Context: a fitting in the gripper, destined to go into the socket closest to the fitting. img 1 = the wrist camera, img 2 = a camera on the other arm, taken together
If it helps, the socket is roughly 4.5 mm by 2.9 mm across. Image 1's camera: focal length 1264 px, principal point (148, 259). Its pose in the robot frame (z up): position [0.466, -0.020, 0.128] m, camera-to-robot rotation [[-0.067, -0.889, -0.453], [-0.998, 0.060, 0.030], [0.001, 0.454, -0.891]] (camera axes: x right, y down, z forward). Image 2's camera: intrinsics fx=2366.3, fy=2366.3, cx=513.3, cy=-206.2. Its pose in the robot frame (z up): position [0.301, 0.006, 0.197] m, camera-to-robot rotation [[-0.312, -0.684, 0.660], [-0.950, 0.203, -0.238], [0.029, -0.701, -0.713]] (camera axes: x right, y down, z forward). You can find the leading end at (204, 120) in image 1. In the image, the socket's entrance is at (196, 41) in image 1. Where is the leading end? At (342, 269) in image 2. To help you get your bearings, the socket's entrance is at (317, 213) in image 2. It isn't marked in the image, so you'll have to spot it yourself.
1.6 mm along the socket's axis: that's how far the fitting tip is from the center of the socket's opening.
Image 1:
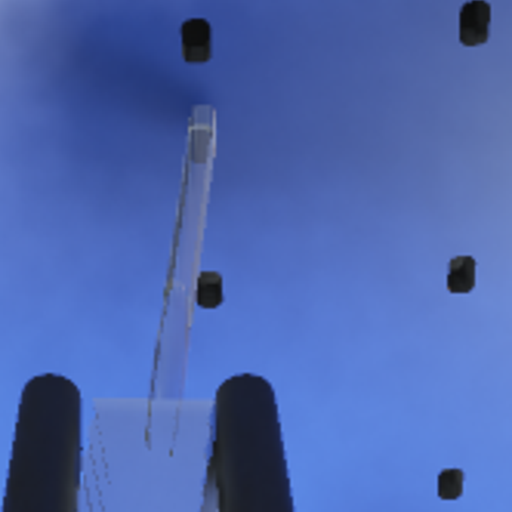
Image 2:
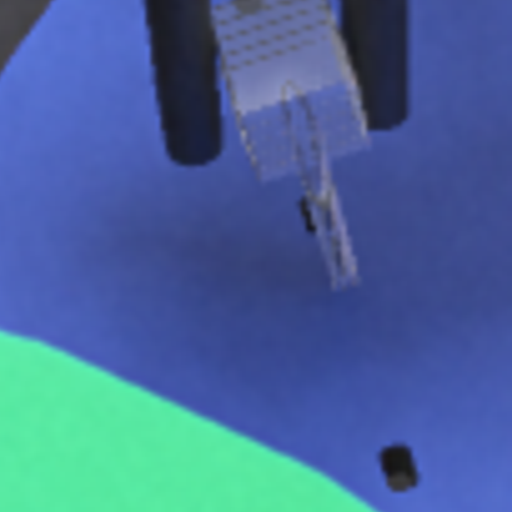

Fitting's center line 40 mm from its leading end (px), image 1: (161, 426)
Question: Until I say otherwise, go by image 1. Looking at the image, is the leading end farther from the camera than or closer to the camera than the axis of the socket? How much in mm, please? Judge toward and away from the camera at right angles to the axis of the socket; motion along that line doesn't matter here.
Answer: Farther, 8 mm
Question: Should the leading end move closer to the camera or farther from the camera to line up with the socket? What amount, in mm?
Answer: Closer, 8 mm
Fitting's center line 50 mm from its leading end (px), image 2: (285, 67)
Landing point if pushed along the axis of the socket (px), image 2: (342, 278)
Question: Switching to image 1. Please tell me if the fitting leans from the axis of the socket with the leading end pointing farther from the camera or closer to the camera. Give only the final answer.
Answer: Closer
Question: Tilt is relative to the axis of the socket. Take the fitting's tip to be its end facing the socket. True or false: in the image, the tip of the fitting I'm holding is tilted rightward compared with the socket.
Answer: True
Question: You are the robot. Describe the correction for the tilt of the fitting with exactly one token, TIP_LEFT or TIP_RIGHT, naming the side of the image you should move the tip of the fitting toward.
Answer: TIP_LEFT
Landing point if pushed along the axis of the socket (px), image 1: (203, 114)
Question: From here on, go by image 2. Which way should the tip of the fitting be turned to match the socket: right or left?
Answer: Left
